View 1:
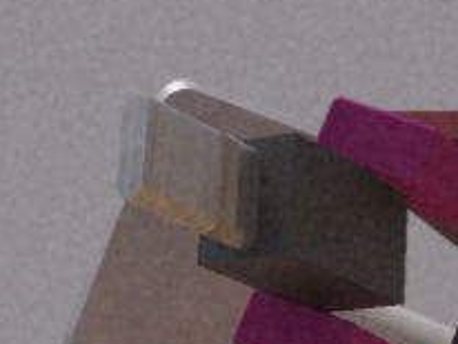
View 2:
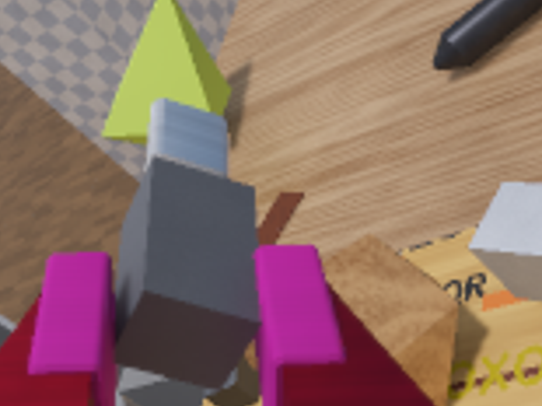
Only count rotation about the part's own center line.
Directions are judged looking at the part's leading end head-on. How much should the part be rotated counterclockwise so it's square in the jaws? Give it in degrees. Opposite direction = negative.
-22
